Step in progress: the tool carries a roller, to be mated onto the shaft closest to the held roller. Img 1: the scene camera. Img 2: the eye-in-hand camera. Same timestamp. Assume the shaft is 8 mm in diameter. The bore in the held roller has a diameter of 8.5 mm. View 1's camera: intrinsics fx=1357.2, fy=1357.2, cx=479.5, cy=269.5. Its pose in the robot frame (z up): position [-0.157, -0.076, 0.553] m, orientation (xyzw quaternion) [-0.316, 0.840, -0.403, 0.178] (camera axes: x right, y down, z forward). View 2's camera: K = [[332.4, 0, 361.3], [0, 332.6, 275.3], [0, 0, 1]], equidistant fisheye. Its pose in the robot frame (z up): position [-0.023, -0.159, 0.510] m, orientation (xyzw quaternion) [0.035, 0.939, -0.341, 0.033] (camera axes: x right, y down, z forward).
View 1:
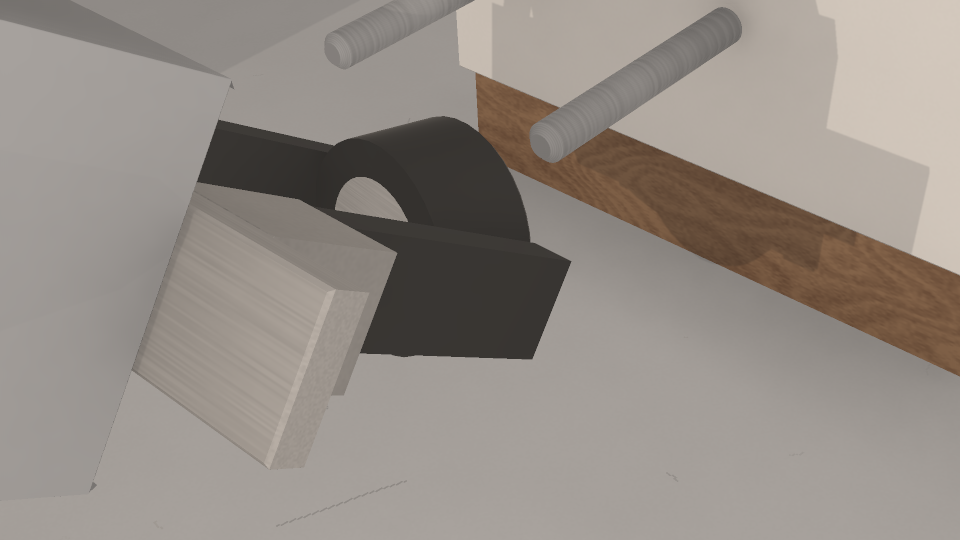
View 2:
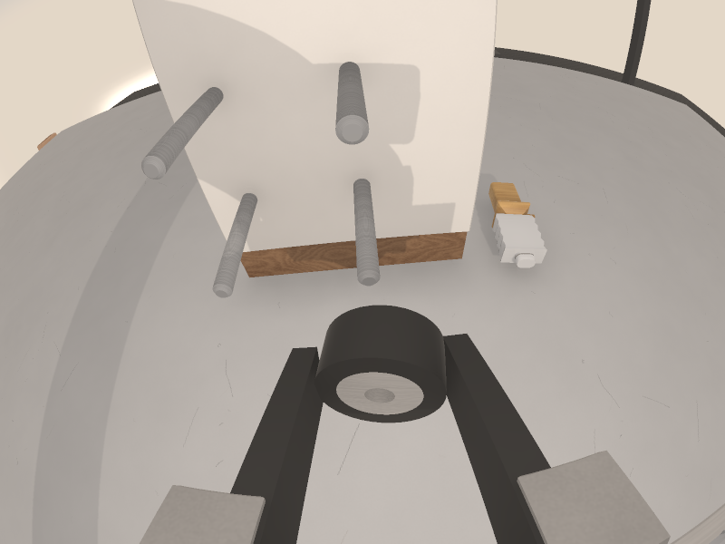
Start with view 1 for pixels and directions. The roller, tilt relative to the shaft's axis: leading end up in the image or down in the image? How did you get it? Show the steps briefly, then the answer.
Leading end at (463, 221)
10 mm back along its center line: (415, 236)
If it were straight, that would be at (421, 249)
The difference has a component of 13.7 px up in the image
At about 6.04 px/mm, that's 13.7 / 6.04 = 2.3 mm
Its rear end leans asin(2.3 / 10) = 13° that way, so its leading end points down in the image
Final answer: down
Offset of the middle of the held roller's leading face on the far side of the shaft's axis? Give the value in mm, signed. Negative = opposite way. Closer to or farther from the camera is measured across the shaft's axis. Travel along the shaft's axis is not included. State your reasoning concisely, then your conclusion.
View 1: leading end at (463, 221), shaft at (540, 146)
View 2: leading end at (384, 344), shaft at (369, 281)
Let g be the gap along the axis, d the offset away from view 1's camera, and s the offset downward in view 1
s ≈ 3.5 mm
In view 1 it looks 17.8 mm out along the axis: 0.77 g + 0.63 d - 0.01 s = 17.8
In view 2 it looks 3.5 mm across the axis (right is positive): -0.69 d + 0.72 s = 3.5
Solving: g = 24.3 mm, d = -1.4 mm
Final answer: -1.4
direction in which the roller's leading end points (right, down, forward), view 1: [0.77, -0.27, 0.57]
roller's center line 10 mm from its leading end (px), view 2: (382, 371)
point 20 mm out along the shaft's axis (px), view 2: (372, 331)
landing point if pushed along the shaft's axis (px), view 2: (379, 283)
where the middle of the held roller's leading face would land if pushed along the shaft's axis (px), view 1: (554, 160)
